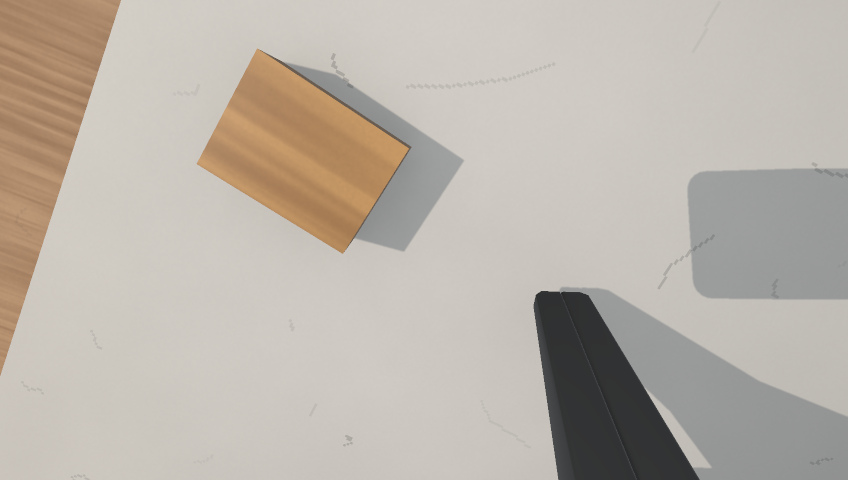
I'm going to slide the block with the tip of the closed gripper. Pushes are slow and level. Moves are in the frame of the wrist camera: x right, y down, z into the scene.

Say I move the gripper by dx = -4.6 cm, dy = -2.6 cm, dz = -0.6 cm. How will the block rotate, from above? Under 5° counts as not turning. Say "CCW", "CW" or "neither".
neither
